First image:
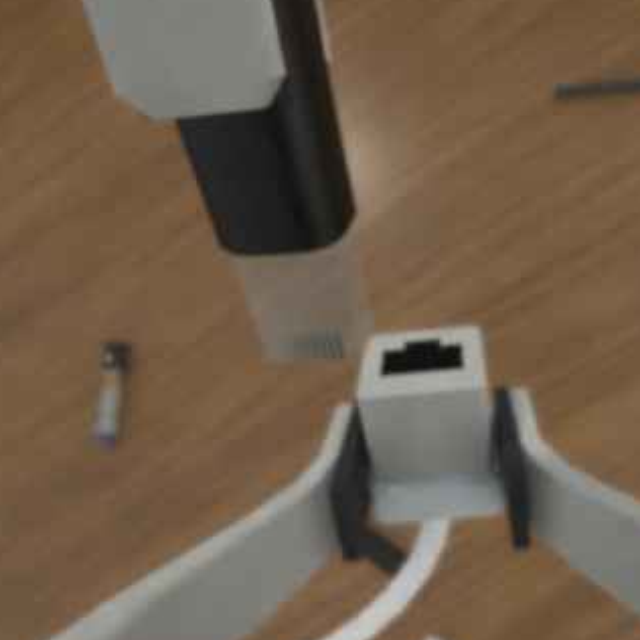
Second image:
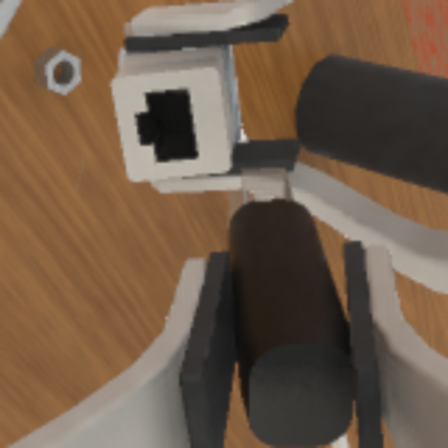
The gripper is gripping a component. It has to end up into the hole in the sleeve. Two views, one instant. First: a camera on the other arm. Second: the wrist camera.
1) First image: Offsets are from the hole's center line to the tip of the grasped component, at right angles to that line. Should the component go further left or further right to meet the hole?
right

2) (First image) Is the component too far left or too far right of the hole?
left

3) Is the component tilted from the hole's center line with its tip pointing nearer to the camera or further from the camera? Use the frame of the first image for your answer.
further

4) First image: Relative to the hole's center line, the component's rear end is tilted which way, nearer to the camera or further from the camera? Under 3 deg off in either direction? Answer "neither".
nearer

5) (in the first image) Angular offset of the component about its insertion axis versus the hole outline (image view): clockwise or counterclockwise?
clockwise

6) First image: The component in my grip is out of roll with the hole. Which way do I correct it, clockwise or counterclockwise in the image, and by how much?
Counterclockwise, by 8°.

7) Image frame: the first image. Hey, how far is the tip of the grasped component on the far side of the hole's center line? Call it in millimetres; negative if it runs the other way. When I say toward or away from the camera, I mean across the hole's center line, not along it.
-11.8

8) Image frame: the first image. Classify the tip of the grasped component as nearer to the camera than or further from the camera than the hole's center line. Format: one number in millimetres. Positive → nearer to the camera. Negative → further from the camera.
11.8

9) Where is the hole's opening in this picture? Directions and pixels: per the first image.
x=422, y=359

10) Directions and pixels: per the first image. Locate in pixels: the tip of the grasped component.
x=322, y=346

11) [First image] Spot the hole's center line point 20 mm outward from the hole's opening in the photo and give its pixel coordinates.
x=403, y=231

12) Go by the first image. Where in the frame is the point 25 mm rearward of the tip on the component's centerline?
x=263, y=134

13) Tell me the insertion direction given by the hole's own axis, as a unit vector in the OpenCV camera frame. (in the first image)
[0.11, 0.83, 0.55]

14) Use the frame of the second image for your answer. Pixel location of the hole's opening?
x=172, y=126

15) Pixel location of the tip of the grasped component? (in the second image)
x=262, y=202

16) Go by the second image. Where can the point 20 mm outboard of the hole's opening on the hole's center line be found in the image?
x=159, y=167

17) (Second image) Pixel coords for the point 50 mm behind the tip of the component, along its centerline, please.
x=300, y=389

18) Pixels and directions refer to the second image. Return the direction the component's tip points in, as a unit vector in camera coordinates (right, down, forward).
[-0.09, -0.38, 0.92]

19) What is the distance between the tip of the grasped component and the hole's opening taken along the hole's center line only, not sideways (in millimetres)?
11.7 mm

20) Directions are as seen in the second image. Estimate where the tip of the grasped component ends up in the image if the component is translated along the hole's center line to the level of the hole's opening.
x=261, y=176

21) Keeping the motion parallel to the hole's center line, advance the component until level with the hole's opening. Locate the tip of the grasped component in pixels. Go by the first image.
x=341, y=422

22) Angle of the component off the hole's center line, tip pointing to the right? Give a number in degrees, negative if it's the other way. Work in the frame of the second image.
-4
